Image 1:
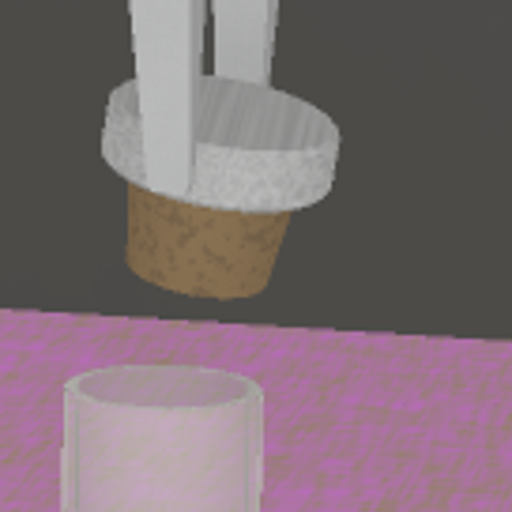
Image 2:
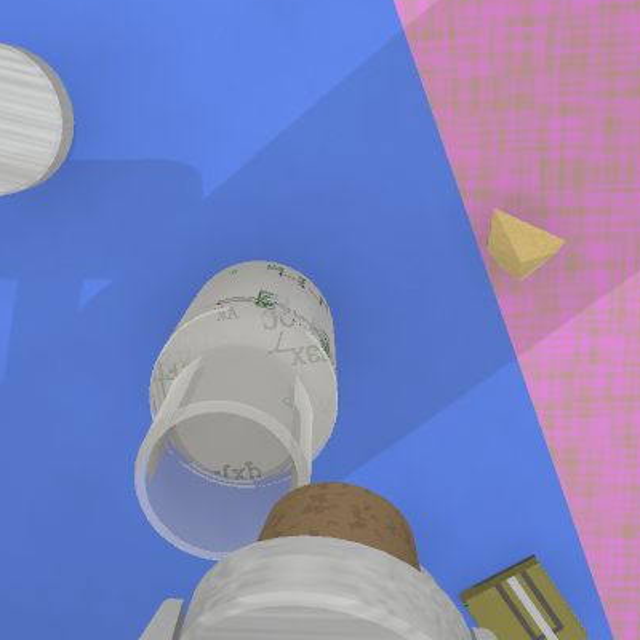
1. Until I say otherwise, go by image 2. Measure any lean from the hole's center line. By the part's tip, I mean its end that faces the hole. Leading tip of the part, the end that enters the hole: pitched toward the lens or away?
Toward the lens
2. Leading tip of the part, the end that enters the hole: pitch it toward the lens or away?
Away
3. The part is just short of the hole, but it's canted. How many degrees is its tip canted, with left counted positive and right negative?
-5°
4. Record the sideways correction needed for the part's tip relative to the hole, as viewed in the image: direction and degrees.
Left, 5°
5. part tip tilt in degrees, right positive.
5
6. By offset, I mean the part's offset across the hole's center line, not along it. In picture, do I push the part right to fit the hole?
No
